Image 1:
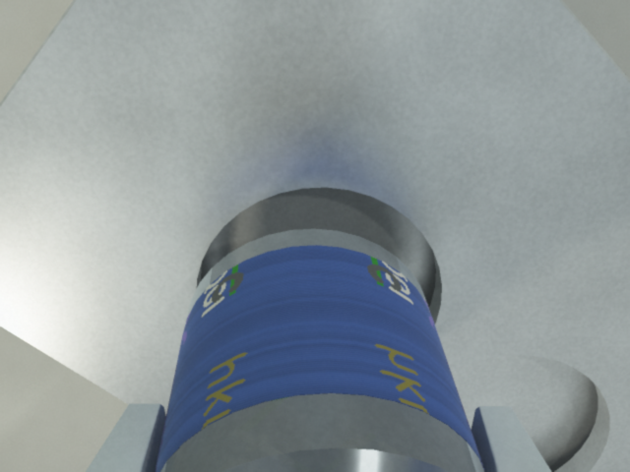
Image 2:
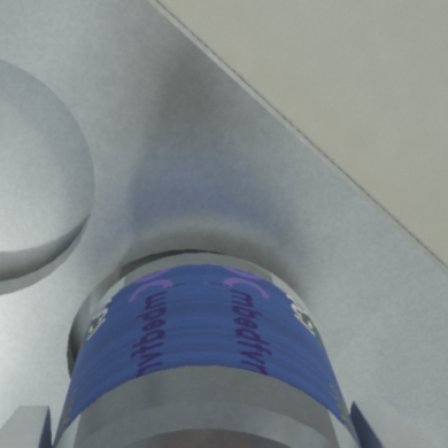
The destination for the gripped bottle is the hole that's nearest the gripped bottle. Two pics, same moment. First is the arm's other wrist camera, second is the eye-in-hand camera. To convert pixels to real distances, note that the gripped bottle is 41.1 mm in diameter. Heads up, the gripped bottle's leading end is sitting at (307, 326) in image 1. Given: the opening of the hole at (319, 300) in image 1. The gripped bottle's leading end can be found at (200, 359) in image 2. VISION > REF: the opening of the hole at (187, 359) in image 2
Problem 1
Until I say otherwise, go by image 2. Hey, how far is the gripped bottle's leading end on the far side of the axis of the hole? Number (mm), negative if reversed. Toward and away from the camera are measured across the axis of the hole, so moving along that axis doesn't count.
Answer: -2.4
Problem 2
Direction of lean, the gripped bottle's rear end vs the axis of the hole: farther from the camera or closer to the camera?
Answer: closer
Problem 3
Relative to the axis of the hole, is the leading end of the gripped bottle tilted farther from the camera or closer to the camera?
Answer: farther
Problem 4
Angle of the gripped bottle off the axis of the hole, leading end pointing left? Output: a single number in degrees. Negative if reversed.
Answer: -2
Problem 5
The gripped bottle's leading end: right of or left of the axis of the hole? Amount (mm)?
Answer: 2.2 mm right
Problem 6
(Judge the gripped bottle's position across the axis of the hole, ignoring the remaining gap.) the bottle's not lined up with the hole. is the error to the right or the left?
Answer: to the right
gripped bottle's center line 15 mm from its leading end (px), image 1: (312, 388)
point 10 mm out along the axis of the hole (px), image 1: (320, 334)
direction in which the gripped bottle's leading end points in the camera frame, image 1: [-0.05, -0.51, 0.86]
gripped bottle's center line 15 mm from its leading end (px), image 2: (202, 410)
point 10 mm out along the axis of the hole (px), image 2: (189, 393)
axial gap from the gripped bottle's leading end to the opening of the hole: 4.1 mm
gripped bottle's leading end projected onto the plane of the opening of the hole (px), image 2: (199, 346)
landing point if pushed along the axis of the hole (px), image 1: (307, 313)
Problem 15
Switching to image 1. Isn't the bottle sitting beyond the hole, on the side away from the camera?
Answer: Yes
